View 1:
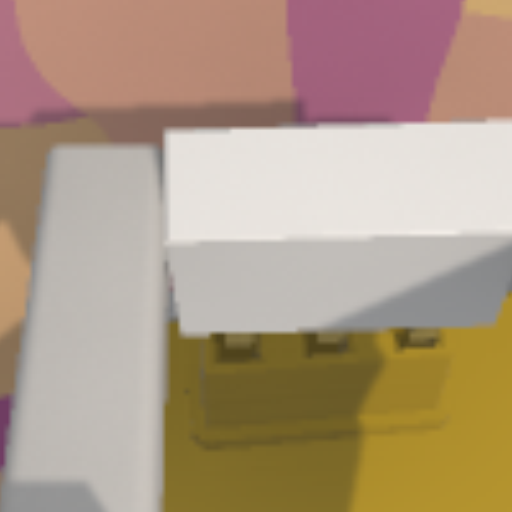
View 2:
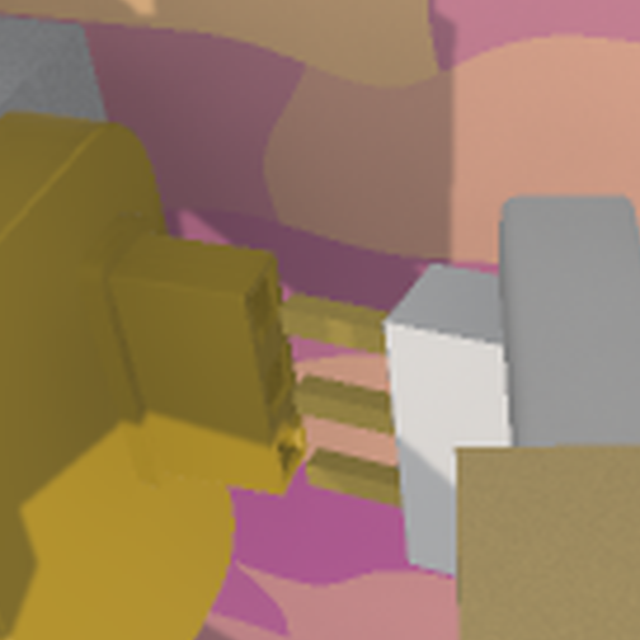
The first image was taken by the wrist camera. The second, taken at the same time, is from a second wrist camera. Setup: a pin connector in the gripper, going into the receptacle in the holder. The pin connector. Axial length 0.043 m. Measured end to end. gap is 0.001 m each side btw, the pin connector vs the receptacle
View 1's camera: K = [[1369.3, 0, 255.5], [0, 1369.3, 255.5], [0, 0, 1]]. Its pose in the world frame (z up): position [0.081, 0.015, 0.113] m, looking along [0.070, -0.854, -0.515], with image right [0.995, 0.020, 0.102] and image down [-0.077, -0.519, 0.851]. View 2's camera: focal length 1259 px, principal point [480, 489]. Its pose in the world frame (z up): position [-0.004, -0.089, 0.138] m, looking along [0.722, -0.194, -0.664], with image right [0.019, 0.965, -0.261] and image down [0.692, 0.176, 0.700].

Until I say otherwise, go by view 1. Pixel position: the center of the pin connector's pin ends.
[330, 329]
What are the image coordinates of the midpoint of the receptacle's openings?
[326, 332]
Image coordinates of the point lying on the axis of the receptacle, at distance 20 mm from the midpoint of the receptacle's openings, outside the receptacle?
[336, 254]
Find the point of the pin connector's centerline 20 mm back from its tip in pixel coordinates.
[336, 268]
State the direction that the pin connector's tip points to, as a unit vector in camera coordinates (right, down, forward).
[0.02, 0.41, 0.91]
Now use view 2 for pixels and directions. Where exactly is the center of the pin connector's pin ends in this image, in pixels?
[301, 393]
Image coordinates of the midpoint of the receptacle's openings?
[279, 380]
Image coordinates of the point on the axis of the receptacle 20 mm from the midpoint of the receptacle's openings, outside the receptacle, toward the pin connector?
[428, 406]
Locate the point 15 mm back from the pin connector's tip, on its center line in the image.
[408, 418]
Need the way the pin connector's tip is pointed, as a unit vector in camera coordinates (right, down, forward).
[-0.92, -0.23, 0.31]
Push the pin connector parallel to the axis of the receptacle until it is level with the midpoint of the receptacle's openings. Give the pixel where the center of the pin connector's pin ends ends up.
[275, 388]
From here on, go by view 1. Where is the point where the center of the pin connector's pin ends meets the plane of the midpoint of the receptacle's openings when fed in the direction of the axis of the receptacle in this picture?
[328, 341]
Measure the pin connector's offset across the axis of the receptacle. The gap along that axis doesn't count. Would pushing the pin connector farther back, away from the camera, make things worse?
No
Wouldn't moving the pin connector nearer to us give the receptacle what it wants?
No
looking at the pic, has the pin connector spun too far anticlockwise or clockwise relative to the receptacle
clockwise
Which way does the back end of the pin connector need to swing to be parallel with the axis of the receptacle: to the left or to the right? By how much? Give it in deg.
1° right
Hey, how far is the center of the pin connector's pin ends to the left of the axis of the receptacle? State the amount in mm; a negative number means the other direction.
-0.5
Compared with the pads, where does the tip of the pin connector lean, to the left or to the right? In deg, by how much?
2° right
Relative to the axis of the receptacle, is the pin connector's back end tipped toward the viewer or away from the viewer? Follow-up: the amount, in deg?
8° toward
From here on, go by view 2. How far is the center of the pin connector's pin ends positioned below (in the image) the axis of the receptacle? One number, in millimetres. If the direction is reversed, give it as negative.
1.1
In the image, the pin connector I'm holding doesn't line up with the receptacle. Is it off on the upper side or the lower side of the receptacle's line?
lower
